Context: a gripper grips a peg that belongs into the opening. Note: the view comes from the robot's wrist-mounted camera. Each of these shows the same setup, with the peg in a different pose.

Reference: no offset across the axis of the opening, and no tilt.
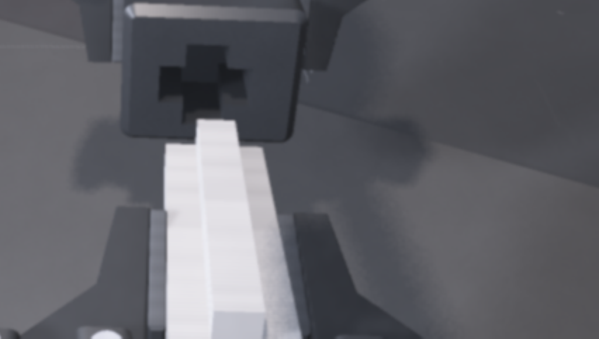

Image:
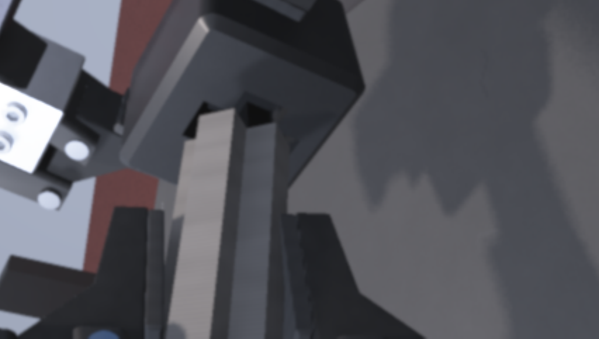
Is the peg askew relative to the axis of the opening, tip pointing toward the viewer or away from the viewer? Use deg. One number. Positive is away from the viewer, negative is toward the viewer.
-9.3
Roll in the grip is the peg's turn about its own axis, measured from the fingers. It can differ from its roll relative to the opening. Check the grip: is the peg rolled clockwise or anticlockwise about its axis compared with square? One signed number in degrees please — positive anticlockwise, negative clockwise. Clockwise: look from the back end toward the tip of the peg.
29.3
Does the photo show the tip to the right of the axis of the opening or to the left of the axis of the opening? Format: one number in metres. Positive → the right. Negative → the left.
-0.001
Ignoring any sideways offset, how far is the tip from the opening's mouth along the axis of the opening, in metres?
0.004 m

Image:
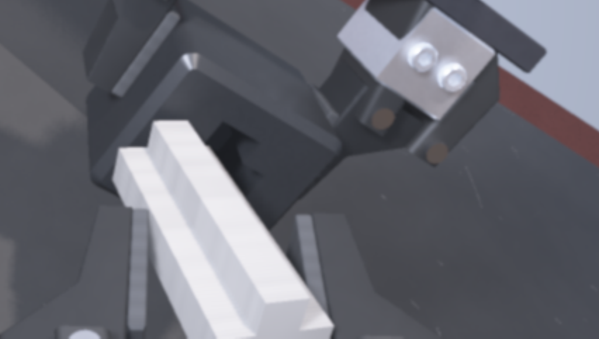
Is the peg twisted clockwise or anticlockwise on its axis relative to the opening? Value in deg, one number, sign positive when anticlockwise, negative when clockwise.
24.5
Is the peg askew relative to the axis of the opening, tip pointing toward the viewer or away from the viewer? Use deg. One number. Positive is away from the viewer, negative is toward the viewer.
-2.9
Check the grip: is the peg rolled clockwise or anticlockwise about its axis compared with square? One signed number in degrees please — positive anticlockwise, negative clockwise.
-9.1
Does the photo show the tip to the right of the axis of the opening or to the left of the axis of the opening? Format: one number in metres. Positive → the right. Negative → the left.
-0.008
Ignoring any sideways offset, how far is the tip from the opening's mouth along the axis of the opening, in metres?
0.002 m

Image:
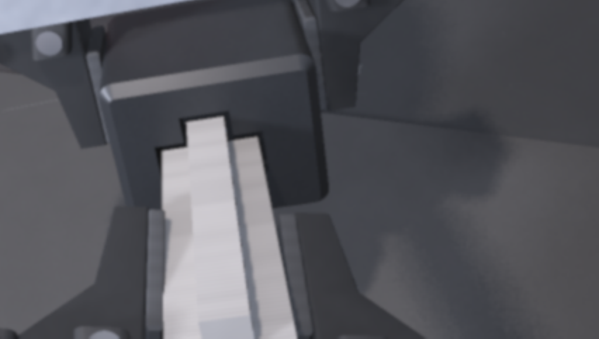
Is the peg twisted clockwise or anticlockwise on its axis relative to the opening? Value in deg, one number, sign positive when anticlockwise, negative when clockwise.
0.0
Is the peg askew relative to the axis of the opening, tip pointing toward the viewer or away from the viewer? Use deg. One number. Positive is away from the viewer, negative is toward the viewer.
0.1
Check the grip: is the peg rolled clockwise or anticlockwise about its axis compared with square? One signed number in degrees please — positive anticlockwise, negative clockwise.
12.8
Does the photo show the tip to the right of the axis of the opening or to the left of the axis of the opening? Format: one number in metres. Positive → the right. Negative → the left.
0.000
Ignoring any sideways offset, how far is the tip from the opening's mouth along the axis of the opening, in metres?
0.000 m
